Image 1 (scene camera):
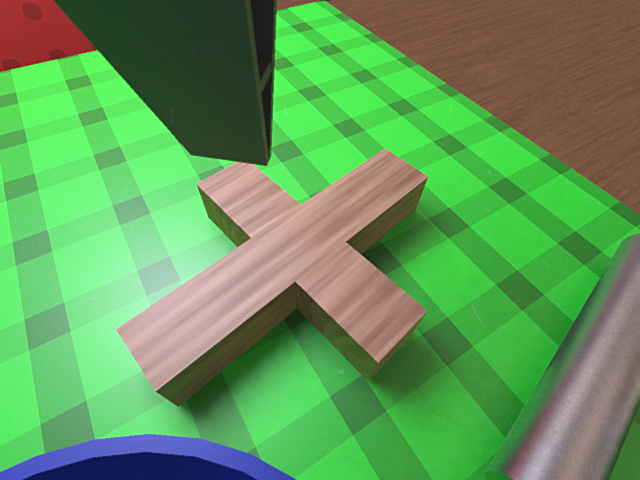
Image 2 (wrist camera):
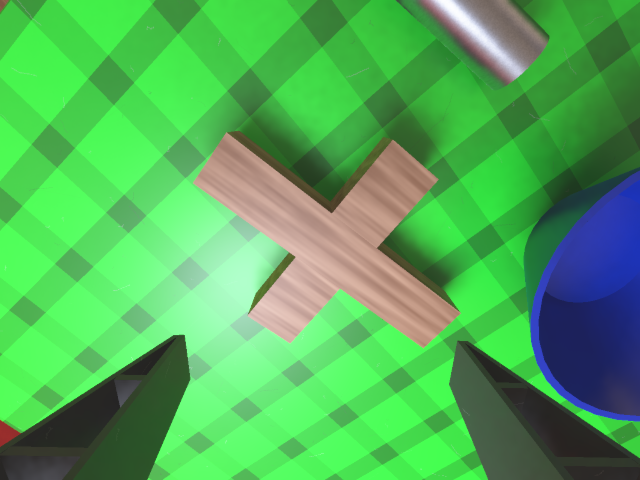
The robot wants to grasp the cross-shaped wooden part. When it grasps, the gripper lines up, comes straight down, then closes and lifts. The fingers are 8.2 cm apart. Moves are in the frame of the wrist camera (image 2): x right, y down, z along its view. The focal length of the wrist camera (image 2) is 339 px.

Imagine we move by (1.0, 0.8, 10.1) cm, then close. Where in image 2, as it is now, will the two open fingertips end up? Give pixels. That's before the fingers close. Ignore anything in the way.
(269, 313) and (404, 316)

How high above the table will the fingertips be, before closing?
0.9 cm

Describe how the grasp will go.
A finger hits the cross-shaped wooden part on the way in.
